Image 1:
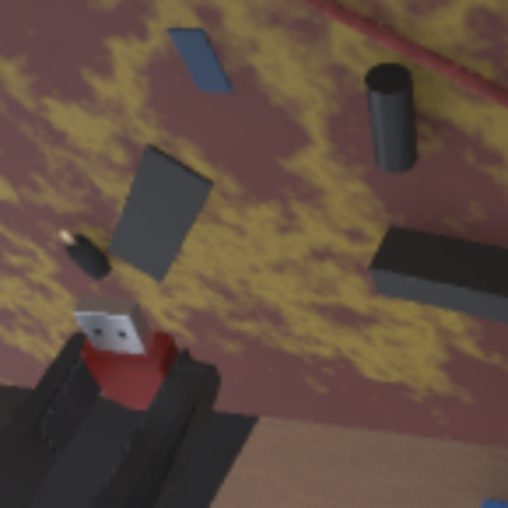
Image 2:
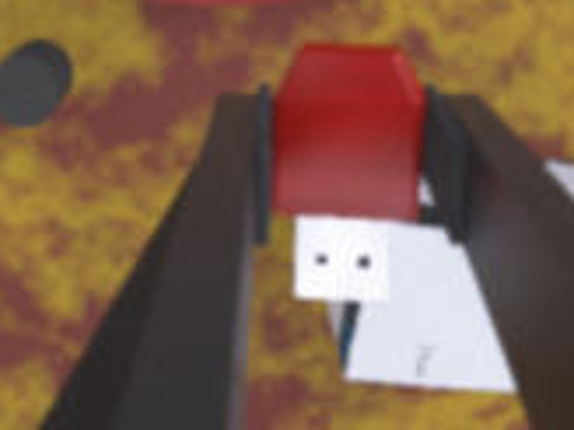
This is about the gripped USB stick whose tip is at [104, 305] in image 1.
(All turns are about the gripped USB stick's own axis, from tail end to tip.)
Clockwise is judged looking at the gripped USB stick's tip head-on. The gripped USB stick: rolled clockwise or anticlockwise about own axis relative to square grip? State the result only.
Anticlockwise
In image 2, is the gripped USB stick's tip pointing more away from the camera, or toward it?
Away
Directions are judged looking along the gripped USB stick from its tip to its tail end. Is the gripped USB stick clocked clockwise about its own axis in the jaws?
No
